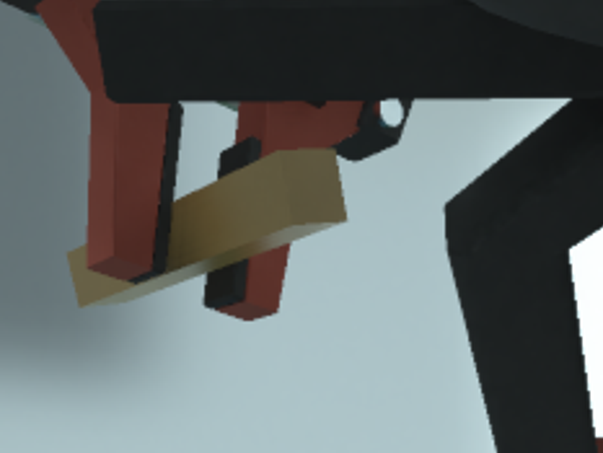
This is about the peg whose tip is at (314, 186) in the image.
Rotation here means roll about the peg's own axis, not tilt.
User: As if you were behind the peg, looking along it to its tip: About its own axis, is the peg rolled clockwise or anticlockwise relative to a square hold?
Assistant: Clockwise
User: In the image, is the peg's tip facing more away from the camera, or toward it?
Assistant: Toward
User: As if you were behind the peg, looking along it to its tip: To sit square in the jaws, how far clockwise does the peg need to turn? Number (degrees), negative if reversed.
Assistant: -22
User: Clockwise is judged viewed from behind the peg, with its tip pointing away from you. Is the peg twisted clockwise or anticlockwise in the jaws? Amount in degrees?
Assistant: Clockwise, 22°
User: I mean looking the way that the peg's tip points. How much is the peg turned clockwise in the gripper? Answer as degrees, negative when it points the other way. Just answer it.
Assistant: 22
